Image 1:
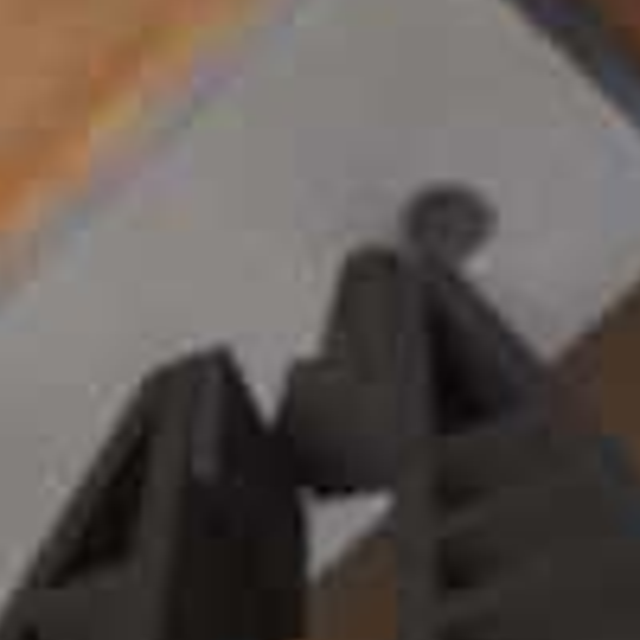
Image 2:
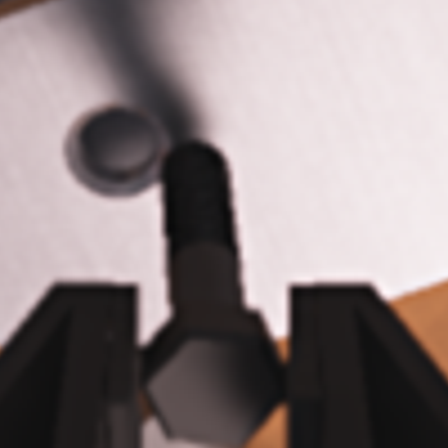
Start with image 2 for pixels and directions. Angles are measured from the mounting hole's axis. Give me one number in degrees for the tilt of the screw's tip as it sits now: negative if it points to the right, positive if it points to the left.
+3.0°

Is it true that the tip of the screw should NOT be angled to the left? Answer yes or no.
yes

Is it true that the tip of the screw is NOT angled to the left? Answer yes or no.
no

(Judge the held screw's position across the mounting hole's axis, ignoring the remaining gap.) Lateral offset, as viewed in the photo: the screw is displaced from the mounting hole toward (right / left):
Right

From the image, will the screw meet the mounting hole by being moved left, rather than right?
Yes

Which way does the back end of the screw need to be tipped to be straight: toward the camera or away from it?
The back end needs to be tipped toward the camera.

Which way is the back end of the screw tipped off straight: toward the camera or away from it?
The back end is tipped away from the camera.

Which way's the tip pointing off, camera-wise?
Toward the camera.
